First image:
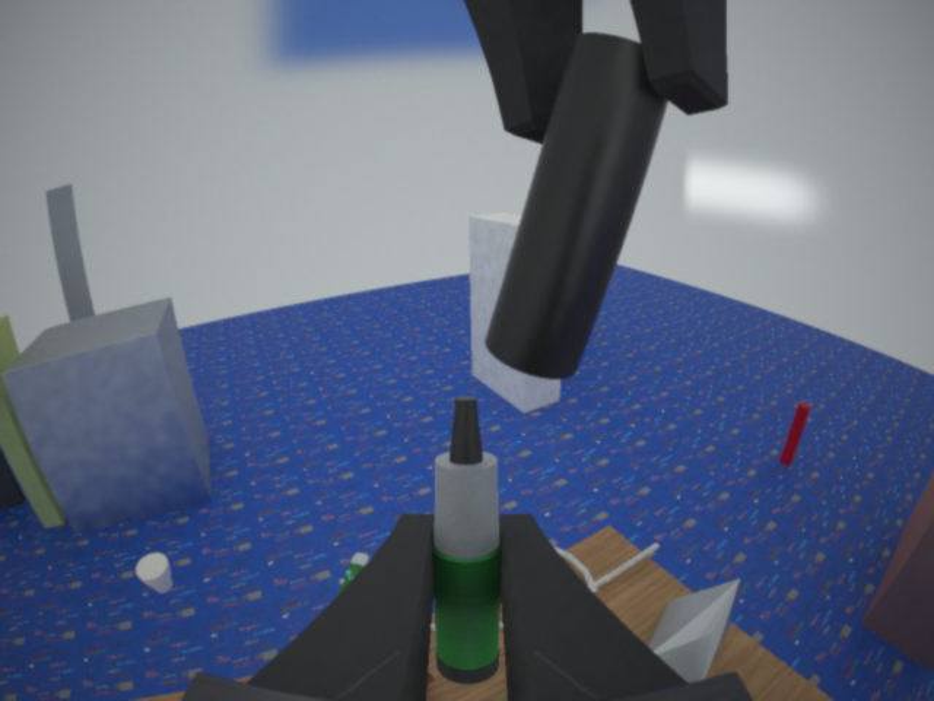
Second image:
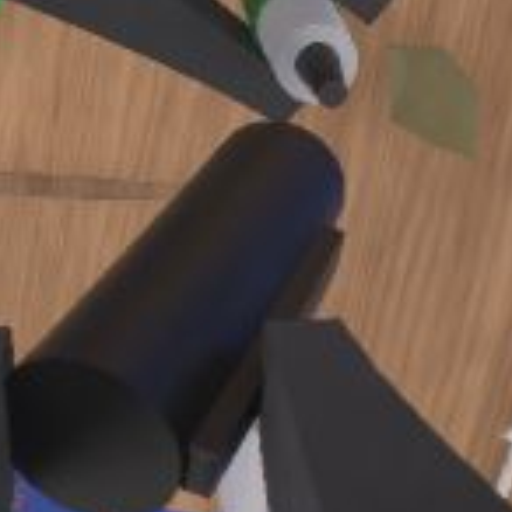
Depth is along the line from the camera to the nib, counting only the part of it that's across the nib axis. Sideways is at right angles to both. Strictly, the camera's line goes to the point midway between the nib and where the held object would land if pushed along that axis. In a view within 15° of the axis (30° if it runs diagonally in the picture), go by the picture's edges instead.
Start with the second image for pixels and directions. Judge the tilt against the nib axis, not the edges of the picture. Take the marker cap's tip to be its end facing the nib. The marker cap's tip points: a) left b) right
b
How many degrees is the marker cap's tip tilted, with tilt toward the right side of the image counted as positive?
22°
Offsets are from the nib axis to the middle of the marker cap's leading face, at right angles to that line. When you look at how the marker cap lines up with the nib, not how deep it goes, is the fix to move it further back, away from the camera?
No
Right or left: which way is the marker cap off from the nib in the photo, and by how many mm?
Left, 10 mm
